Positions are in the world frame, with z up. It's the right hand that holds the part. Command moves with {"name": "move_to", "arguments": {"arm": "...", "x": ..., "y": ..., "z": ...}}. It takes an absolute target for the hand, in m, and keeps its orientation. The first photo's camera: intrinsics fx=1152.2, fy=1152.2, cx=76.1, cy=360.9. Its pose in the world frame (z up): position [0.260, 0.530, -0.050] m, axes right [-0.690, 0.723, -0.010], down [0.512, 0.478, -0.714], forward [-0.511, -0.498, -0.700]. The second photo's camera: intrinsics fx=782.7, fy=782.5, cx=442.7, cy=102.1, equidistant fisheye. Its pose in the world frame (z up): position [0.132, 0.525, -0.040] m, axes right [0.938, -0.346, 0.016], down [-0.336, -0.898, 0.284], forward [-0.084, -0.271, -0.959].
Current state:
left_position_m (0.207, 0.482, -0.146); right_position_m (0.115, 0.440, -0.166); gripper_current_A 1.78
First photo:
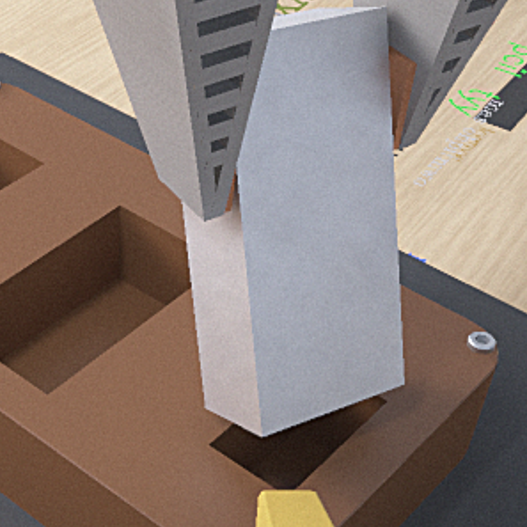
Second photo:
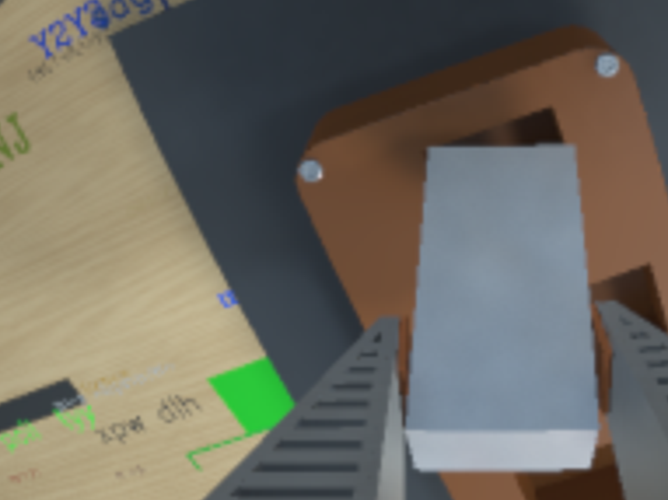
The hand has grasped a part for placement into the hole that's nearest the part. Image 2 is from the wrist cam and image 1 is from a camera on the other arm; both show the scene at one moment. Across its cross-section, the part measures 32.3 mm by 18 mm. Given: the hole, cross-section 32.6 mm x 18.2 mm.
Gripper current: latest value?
1.78 A
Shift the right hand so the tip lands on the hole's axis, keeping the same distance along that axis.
{"name": "move_to", "arguments": {"arm": "right", "x": 0.115, "y": 0.440, "z": -0.166}}
